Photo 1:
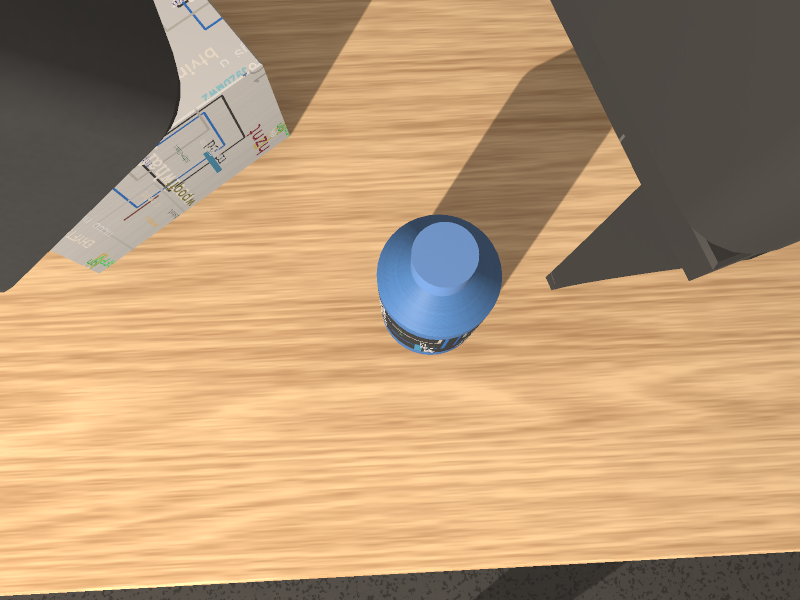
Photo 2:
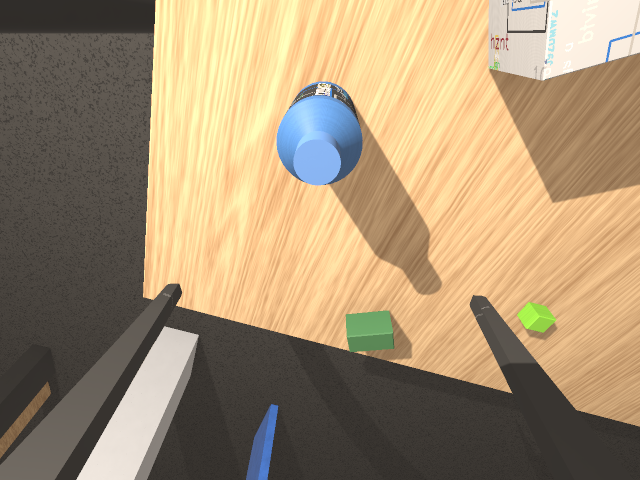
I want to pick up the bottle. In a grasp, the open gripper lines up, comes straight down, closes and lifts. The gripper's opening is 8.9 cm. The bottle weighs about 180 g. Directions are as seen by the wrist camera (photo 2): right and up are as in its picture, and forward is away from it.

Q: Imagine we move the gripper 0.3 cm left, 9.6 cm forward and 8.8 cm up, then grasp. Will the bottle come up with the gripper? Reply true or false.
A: false
